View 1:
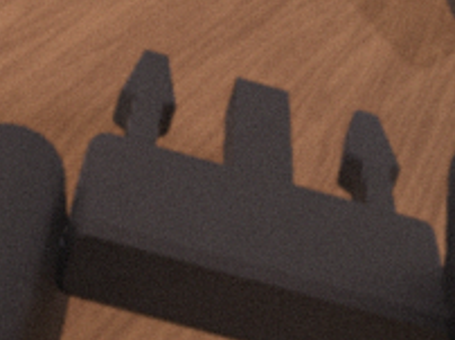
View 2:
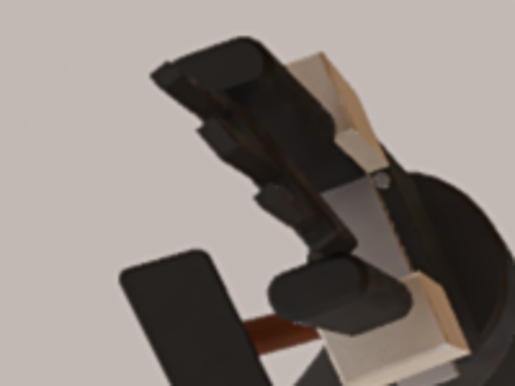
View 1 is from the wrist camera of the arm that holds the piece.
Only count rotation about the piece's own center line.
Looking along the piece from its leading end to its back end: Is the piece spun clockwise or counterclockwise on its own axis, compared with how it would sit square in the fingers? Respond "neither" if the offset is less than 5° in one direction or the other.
Counterclockwise
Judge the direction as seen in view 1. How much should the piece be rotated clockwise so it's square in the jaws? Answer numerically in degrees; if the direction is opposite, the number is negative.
-16.9
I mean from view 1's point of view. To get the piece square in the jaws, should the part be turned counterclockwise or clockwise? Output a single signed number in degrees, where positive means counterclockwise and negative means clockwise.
16.9
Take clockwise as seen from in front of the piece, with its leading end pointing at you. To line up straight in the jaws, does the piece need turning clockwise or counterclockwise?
Clockwise
